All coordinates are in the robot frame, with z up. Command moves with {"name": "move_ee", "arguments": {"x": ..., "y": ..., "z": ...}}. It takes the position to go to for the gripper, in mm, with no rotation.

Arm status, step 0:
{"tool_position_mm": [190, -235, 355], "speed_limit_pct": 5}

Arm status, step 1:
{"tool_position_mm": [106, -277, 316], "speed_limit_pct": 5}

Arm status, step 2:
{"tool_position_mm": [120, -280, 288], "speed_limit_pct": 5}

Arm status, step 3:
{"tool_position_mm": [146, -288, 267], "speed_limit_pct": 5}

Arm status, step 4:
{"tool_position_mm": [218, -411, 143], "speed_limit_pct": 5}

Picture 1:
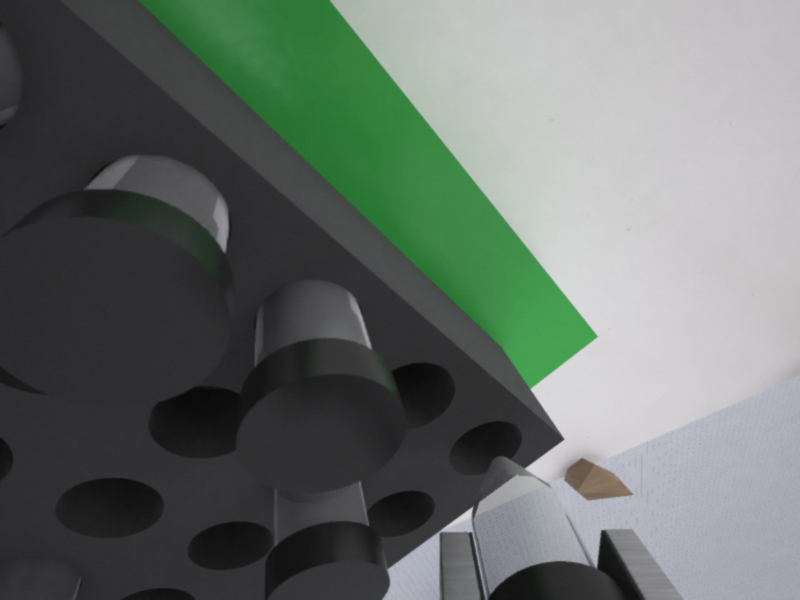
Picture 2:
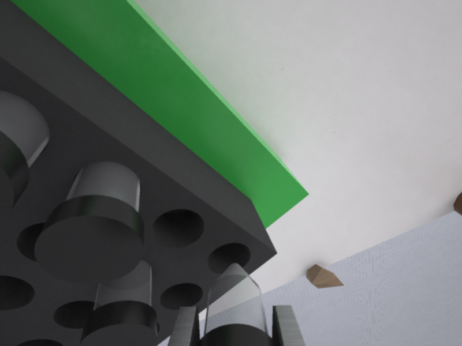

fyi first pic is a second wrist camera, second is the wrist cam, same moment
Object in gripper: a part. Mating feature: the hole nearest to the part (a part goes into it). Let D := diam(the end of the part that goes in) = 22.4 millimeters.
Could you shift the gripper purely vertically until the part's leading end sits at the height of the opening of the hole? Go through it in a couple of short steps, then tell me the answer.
Now at [218, -411, 143]
Move by [0, 0, -8]
x: 218 + 0 = 218
y: -411 + 0 = -411
z: 143 - 8 = 135
Answer: {"name": "move_ee", "arguments": {"x": 218, "y": -411, "z": 135}}
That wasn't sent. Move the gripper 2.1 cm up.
{"name": "move_ee", "arguments": {"x": 218, "y": -411, "z": 164}}
